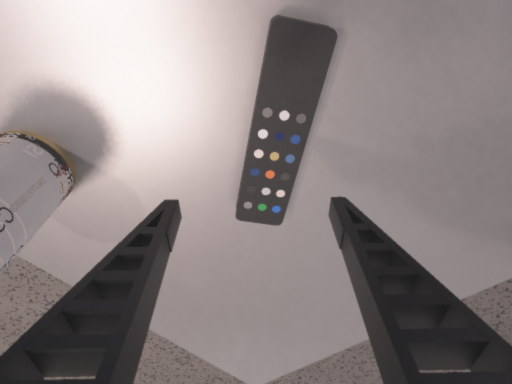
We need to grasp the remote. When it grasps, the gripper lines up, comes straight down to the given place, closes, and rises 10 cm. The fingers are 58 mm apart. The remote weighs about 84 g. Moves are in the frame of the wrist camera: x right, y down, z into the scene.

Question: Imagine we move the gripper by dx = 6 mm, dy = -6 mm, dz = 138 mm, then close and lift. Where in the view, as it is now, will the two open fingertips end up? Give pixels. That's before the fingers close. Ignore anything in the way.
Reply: (227, 192) and (297, 191)

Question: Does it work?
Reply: Yes
